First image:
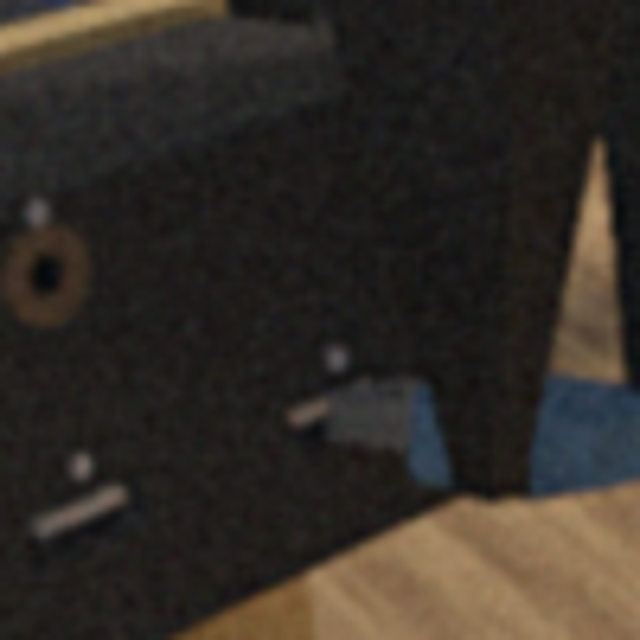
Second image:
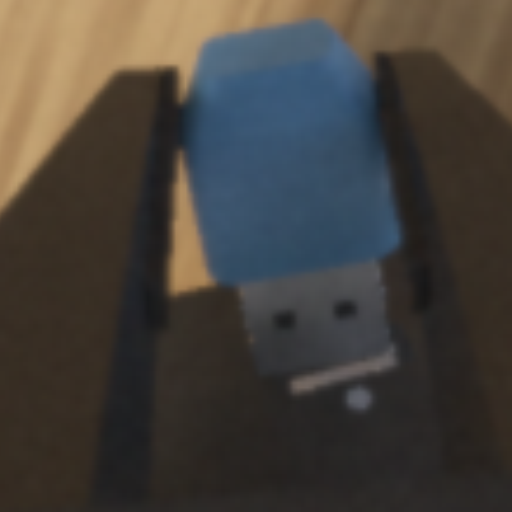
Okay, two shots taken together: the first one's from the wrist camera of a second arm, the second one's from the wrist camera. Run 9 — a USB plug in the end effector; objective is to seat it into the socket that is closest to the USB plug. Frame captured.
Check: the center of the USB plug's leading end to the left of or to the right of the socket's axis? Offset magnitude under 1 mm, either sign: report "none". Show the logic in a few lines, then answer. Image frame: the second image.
Tip at (323, 348), socket at (341, 358)
Gap along the axis ≈ 1.7 mm
Pushed straight in, it lands at (324, 364)
Its miss has a component of 16.8 px to the left
Scale that way ≈ 11.19 px/mm
Offset = 16.8 / 11.19 = 1.5 mm
=> left
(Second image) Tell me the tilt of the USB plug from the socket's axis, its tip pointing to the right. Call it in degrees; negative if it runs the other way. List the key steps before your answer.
Tip at (323, 348)
30 mm back along its center line: (267, 59)
If it were straight, that would be at (299, 50)
The difference has a component of 32.0 px to the left
At about 12.12 px/mm, that's 32.0 / 12.12 = 2.6 mm
Its rear end leans asin(2.6 / 30) = 5° that way, so its tip points to the right
=> +5
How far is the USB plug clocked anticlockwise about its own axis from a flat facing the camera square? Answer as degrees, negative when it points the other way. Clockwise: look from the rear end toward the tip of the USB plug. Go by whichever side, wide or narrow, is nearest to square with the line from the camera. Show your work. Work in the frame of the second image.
Across its tip, its midline runs from (256, 359) to (389, 336)
Square to the camera, that would run from (257, 363) to (389, 332)
So it's rolled about 5° clockwise
=> -5
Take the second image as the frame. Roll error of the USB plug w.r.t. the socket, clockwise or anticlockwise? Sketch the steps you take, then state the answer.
Across its tip, its midline runs from (256, 359) to (389, 336)
Matched to the socket, that would run from (258, 370) to (386, 326)
So it's rolled about 12° clockwise
=> clockwise
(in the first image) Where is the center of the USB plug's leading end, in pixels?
(366, 407)
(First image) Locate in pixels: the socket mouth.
(341, 412)
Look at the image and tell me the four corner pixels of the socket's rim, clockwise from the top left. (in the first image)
(288, 407), (386, 365), (392, 416), (296, 459)
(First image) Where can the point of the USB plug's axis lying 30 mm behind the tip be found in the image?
(620, 448)
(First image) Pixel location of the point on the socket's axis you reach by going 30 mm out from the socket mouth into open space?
(575, 465)
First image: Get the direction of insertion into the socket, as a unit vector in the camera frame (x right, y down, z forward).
[-0.82, -0.16, 0.56]
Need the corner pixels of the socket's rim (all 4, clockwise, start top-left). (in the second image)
(265, 356), (399, 320), (417, 359), (279, 397)
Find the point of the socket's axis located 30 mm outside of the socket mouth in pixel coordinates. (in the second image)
(318, 63)
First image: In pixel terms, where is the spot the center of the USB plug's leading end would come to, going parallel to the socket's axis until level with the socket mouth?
(353, 404)
